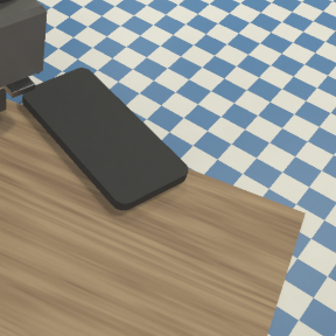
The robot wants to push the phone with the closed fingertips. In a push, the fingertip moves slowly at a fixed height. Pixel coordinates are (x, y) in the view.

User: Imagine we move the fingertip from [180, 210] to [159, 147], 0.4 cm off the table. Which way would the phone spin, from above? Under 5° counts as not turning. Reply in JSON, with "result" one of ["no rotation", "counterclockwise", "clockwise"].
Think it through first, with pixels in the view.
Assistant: In the view, it goes mostly up.
The center of mass is at [101, 133].
The push's line passes right of the center of mass.
Pushing up, right of the center of mass, turns it counterclockwise.
Answer: {"result": "counterclockwise"}
